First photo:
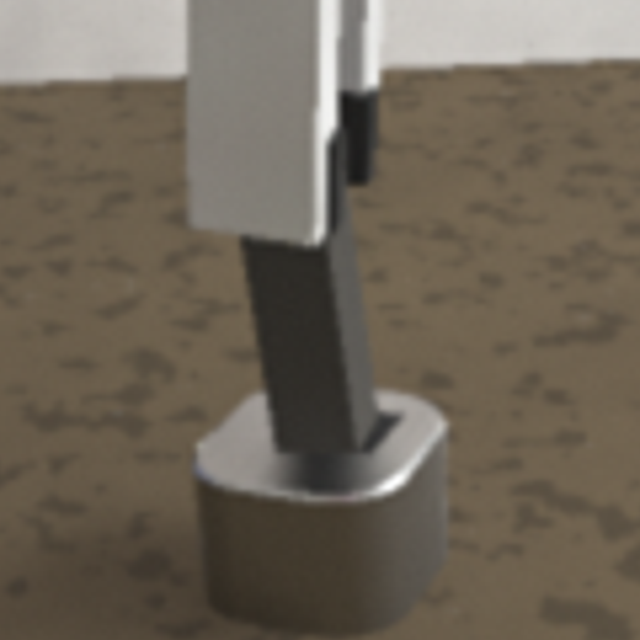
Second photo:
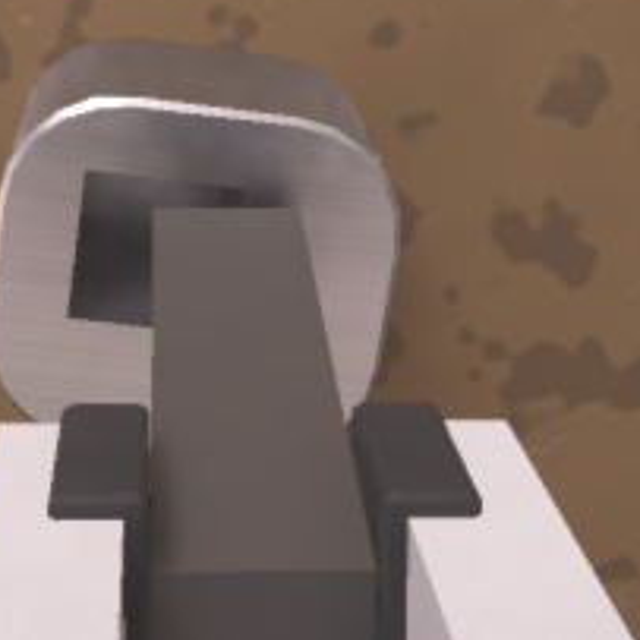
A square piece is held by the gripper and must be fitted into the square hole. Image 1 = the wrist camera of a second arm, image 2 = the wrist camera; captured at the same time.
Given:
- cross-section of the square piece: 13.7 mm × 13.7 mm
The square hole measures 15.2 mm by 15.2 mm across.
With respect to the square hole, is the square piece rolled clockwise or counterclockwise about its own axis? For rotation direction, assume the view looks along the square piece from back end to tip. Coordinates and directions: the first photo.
Counterclockwise
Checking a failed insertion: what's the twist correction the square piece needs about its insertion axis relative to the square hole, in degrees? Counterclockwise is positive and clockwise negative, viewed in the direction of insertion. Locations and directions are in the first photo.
-7.7°
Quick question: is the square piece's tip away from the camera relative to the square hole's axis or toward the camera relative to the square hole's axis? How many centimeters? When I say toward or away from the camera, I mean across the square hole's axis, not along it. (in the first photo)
Toward, 0.62 cm
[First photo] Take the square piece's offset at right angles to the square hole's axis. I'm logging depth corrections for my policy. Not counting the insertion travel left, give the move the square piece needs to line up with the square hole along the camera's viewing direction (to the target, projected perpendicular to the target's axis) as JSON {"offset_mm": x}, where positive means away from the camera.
{"offset_mm": 6.2}
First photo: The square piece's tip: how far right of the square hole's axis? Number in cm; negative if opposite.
-0.30
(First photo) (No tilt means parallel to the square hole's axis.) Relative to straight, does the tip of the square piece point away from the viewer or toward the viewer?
toward
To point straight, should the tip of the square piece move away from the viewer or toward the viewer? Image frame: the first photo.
away
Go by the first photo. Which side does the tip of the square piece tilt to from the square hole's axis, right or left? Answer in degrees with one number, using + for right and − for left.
4.8
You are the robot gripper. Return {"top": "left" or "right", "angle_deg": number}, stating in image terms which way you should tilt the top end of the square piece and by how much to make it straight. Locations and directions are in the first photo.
{"top": "right", "angle_deg": 4.8}
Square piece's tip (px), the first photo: [327, 433]
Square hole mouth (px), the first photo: [346, 428]
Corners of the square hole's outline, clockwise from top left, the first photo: [321, 402], [406, 414], [372, 455], [284, 442]
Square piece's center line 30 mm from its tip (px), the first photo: [301, 257]
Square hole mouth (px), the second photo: [154, 254]
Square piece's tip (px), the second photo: [226, 273]
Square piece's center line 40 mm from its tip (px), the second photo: [250, 540]
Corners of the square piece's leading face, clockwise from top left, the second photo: [153, 208], [299, 207], [296, 338], [154, 338]
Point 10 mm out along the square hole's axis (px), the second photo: [154, 295]
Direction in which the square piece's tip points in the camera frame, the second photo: [0.00, -0.29, 0.96]
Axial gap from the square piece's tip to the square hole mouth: 0.23 cm
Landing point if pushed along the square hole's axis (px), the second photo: [225, 264]
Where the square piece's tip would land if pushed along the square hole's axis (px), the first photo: [328, 446]
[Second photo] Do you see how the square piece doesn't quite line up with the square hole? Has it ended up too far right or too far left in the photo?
It's ended up too far right.
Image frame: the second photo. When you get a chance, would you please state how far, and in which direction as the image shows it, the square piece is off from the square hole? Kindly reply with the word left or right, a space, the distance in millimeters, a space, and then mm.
right 6.7 mm
